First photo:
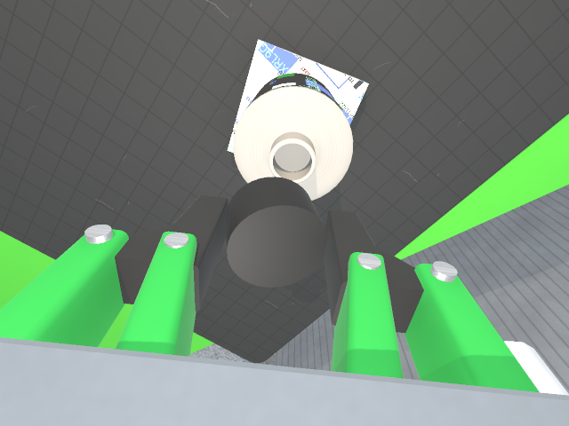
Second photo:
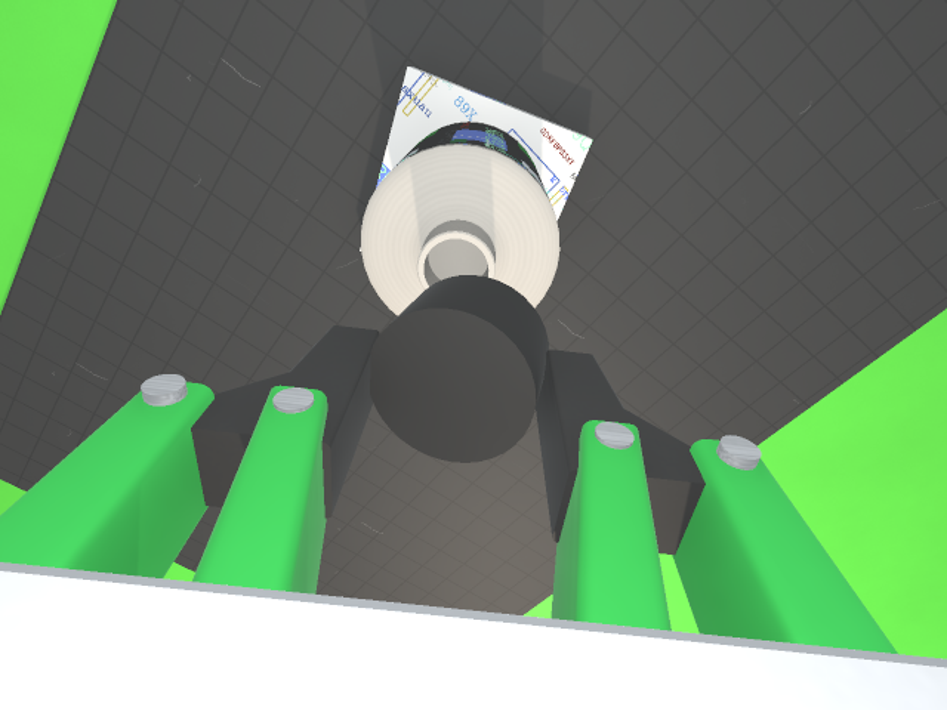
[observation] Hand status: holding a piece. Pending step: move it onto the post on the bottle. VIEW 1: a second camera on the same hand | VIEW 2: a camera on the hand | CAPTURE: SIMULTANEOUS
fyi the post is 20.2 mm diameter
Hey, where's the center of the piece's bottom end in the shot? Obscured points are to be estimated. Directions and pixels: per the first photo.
[270, 216]

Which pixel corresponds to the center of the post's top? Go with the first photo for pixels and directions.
[292, 162]

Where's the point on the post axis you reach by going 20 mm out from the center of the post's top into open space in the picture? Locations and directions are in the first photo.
[291, 181]

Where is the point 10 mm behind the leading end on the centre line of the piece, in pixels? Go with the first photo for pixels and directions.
[275, 235]

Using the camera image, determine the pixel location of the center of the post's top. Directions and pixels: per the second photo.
[456, 270]

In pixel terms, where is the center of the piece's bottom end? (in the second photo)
[474, 346]

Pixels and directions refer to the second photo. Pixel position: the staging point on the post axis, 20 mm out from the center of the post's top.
[450, 301]

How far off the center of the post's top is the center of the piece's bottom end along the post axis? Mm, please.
43.4 mm

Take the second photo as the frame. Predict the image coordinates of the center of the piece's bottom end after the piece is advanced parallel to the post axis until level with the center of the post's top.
[480, 265]

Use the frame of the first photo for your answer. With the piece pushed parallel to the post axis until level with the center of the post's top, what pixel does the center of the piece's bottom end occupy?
[277, 165]

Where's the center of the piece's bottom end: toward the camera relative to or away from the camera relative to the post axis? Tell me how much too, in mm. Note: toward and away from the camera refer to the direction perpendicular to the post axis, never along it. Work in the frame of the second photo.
2.3 mm toward

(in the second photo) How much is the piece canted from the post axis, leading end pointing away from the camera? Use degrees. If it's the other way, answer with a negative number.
1

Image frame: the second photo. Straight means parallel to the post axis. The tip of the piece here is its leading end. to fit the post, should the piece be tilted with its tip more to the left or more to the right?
left

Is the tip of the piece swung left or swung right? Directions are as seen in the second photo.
It's swung right.
